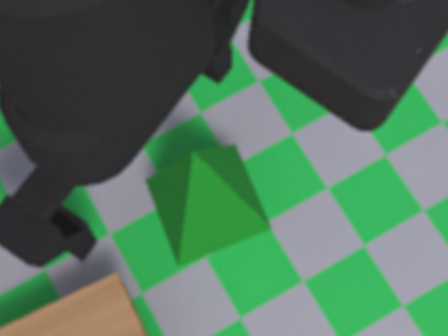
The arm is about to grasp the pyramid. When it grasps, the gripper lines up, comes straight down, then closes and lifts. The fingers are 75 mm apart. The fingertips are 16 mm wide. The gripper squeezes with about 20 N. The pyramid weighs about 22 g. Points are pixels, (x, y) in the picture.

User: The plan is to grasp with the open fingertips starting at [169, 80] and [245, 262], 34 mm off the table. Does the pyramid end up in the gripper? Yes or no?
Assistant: Yes
